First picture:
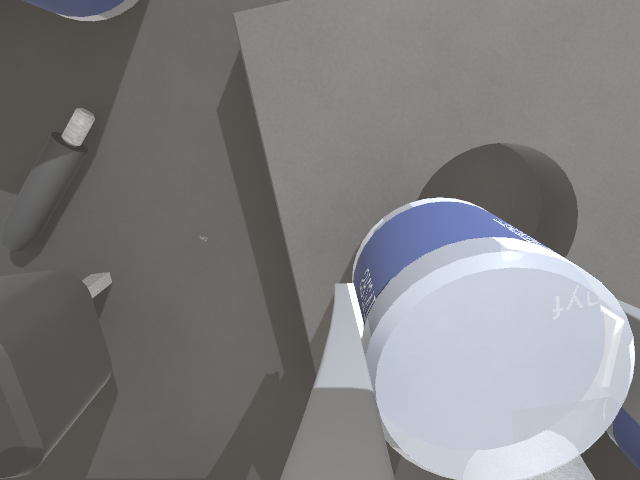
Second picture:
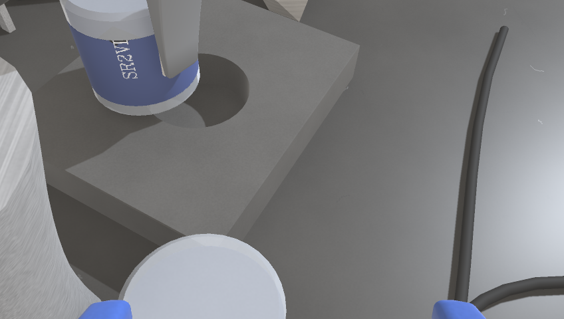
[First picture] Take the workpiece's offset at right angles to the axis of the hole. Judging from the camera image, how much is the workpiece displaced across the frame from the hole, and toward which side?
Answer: 16.8 mm toward the left

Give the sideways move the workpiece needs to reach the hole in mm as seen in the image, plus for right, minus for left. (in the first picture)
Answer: +16.8 mm

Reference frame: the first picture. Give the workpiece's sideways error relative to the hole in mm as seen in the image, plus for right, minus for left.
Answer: -16.8 mm

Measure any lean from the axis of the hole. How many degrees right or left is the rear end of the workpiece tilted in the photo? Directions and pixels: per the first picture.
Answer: 2° left.

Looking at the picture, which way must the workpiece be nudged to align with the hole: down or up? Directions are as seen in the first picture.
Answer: Up

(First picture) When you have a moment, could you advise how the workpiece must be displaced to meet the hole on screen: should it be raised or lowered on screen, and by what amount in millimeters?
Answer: Raised, 13.3 mm

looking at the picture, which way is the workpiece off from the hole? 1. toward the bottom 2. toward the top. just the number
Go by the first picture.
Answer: 1
